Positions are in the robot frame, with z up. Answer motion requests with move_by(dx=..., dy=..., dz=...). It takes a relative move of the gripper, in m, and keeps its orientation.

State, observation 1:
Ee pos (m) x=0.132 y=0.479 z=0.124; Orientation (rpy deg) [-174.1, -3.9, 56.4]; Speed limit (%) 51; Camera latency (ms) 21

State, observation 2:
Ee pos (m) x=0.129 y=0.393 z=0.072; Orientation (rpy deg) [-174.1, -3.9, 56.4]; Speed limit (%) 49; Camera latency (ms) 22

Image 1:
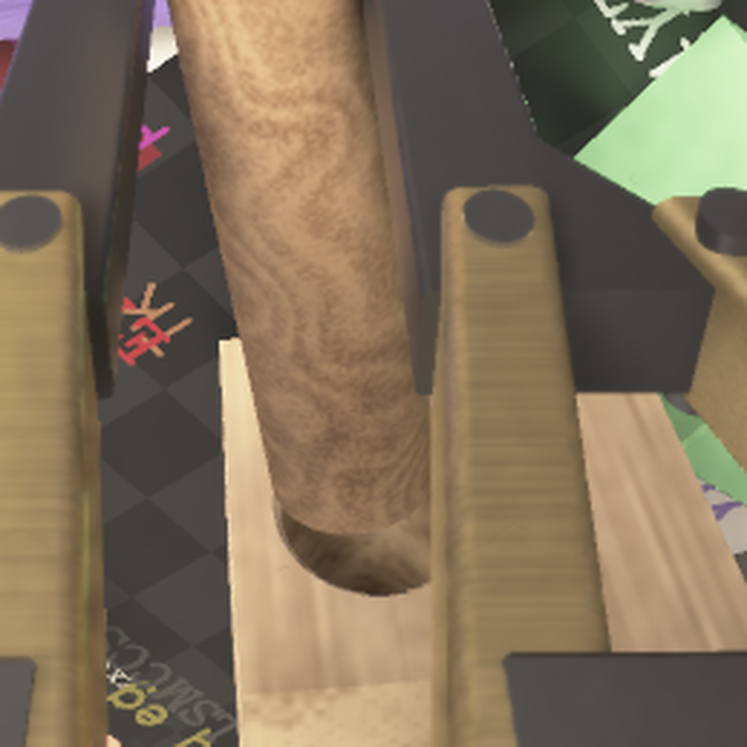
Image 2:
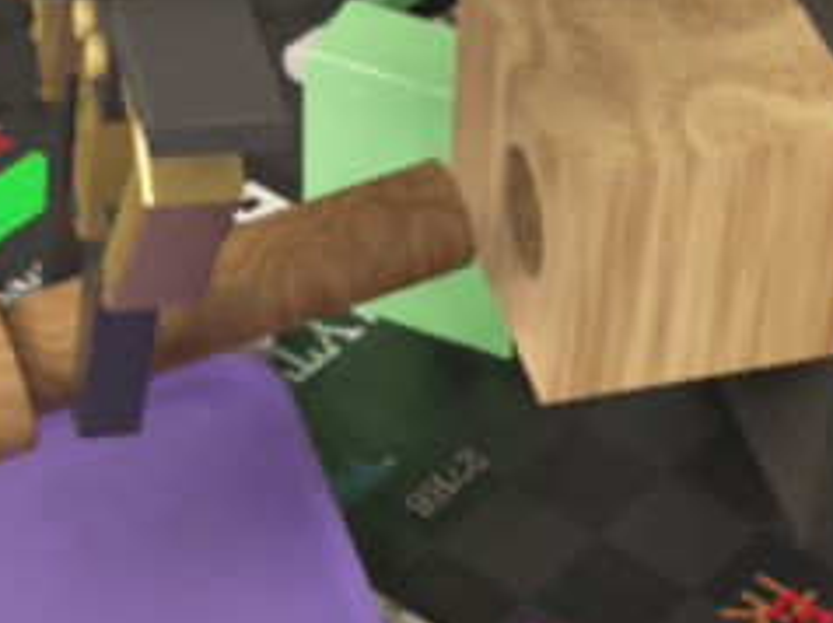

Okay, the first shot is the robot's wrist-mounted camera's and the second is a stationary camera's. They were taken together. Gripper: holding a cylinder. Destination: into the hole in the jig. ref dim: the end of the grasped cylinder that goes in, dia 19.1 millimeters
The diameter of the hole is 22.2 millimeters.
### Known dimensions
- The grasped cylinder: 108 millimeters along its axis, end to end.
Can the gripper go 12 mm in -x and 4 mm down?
move_by(dx=-0.012, dy=0.000, dz=-0.004)
